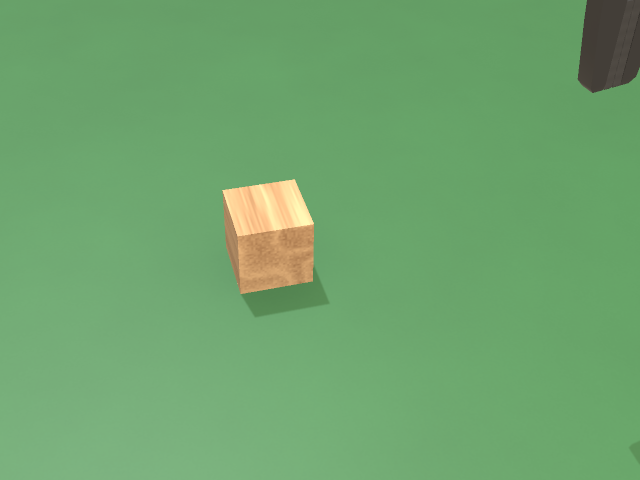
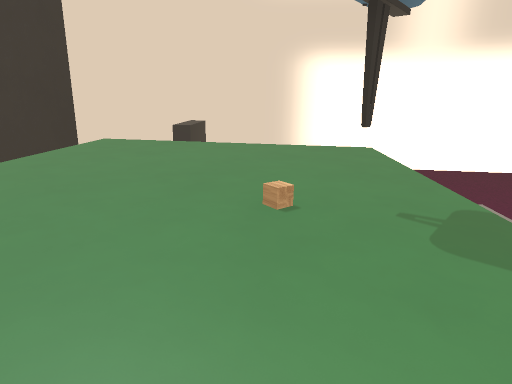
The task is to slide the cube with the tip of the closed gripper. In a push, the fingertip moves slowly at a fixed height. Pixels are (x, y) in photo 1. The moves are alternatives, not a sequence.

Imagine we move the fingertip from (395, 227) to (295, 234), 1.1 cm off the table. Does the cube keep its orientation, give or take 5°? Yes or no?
Yes

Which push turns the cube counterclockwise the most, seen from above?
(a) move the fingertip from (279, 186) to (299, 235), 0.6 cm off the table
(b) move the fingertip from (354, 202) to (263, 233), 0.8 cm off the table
(b)

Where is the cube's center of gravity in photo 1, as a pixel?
(267, 236)

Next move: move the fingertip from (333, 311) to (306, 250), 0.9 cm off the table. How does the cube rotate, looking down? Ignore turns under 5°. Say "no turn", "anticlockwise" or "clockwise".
anticlockwise

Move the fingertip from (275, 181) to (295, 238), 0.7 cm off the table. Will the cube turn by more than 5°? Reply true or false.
true

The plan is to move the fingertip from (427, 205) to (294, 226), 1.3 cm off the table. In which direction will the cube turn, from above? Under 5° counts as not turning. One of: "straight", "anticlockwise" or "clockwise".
straight
